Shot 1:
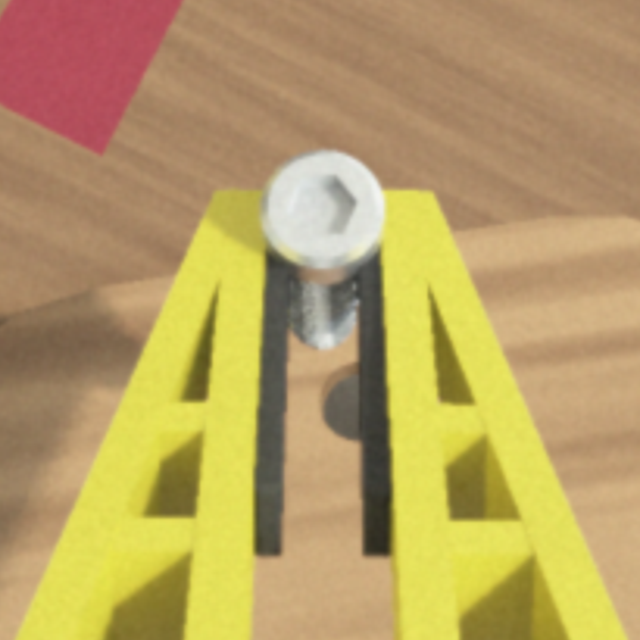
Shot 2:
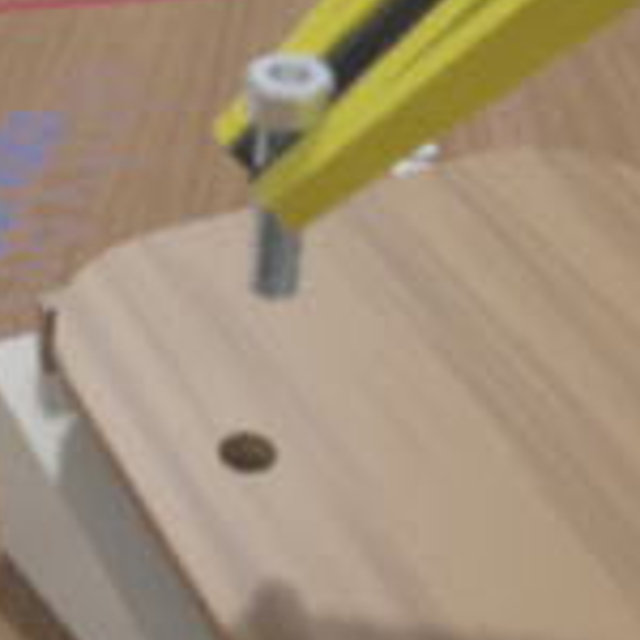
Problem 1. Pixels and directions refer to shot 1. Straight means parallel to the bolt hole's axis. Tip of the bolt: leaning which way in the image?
Left
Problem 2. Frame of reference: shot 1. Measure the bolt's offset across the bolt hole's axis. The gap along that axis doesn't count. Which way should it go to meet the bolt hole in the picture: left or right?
Right
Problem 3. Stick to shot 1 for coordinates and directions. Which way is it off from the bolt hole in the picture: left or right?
Left
